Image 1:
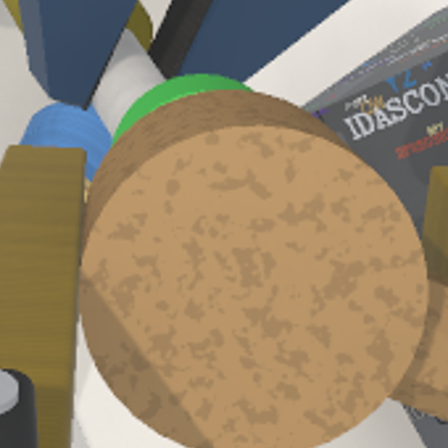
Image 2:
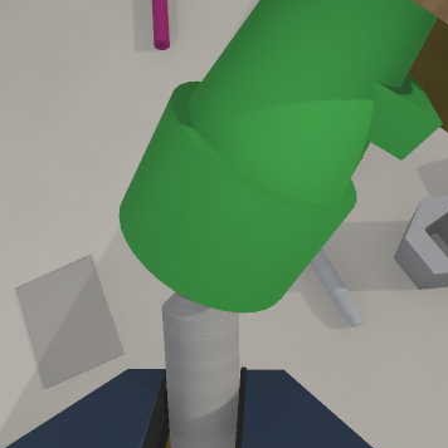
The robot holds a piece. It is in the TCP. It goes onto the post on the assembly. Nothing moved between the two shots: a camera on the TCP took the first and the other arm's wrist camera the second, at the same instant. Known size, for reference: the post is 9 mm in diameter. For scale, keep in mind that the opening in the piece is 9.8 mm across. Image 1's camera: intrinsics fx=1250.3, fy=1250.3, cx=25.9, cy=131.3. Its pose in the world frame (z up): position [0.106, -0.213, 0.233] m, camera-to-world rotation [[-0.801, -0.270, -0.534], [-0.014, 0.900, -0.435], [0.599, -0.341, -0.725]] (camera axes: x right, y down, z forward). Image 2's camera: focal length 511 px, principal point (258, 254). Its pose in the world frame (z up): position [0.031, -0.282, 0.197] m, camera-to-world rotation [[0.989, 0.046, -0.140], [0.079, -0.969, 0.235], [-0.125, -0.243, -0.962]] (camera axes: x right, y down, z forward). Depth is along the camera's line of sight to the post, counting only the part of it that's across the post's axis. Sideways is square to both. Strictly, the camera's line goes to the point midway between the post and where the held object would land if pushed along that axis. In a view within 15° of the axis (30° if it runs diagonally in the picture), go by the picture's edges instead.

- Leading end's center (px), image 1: (199, 163)
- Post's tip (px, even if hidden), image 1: (169, 154)
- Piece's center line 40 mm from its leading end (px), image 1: (240, 267)
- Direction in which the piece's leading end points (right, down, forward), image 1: [0.06, -0.17, 0.98]
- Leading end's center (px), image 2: (207, 242)
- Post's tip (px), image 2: (200, 291)
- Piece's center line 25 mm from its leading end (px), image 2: (344, 22)
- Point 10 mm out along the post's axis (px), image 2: (196, 207)
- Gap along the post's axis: 7 mm
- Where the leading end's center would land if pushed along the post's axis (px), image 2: (209, 304)
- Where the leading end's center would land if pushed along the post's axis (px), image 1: (173, 125)
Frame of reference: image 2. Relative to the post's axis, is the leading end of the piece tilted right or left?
Left
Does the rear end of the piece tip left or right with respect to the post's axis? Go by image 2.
Right
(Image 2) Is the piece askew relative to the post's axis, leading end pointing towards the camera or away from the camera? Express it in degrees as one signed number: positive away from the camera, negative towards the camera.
22.6
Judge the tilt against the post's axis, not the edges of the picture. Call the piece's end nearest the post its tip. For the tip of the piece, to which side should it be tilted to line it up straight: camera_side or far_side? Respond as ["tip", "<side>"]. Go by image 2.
["tip", "camera_side"]
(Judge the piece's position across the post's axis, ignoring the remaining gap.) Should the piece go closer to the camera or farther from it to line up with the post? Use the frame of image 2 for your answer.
Farther
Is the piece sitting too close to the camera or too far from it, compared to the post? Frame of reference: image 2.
Too close
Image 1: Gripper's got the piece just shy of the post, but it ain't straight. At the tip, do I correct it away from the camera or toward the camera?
Toward
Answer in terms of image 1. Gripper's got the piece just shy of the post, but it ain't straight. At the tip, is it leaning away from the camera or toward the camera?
Away
